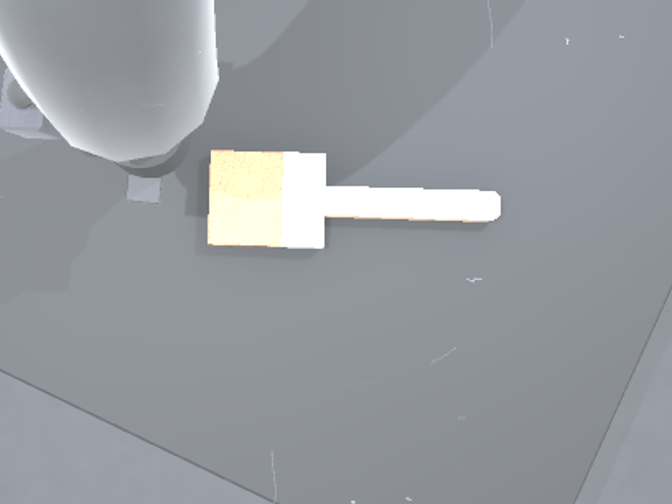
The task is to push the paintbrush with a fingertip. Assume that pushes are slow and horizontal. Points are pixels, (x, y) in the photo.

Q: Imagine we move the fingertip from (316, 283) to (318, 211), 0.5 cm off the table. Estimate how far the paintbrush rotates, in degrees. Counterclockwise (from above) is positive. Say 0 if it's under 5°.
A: 0
